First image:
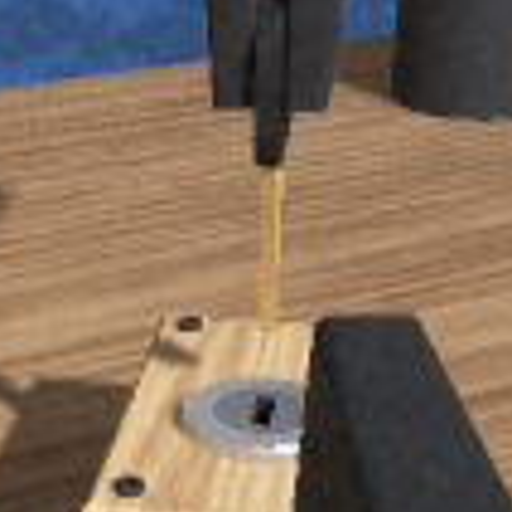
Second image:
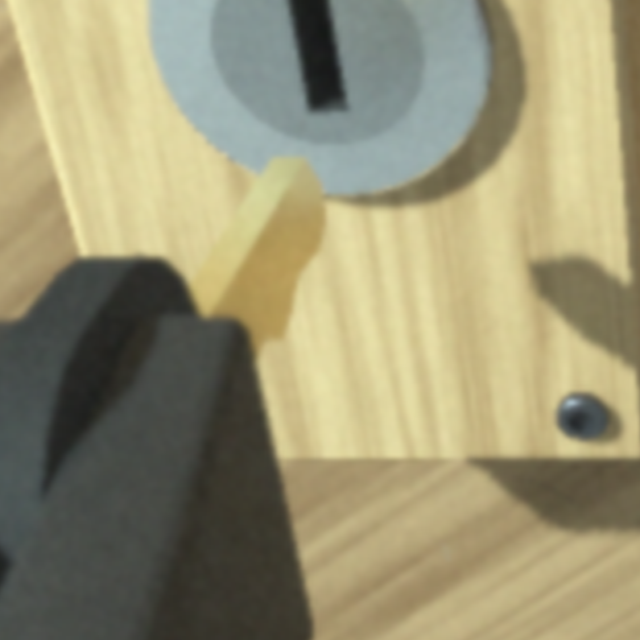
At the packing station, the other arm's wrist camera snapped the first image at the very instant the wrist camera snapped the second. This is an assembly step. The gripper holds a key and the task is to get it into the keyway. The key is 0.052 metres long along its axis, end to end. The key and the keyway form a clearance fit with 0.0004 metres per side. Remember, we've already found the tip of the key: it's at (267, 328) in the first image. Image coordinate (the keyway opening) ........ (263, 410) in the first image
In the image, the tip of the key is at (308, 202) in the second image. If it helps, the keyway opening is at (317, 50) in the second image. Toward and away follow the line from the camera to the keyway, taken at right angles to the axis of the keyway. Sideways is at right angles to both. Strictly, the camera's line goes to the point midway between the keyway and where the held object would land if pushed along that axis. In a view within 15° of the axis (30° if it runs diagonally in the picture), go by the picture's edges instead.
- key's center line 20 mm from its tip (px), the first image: (272, 203)
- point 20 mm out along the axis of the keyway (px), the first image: (270, 281)
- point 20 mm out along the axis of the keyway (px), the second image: (251, 200)
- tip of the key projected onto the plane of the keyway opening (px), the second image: (338, 126)
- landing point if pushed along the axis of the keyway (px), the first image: (264, 393)
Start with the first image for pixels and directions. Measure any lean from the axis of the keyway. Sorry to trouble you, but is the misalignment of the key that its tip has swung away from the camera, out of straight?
Yes
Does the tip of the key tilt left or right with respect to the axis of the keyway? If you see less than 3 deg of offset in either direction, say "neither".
neither
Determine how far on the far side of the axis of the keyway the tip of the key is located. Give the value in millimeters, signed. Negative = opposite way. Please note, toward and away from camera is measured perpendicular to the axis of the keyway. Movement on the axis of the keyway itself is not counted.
5.9
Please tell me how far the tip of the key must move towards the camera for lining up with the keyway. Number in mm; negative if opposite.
5.9
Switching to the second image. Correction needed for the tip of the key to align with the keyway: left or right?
left
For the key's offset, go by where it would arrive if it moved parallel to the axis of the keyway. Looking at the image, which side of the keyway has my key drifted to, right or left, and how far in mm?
Right, 3.2 mm
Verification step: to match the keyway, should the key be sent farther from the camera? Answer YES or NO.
NO
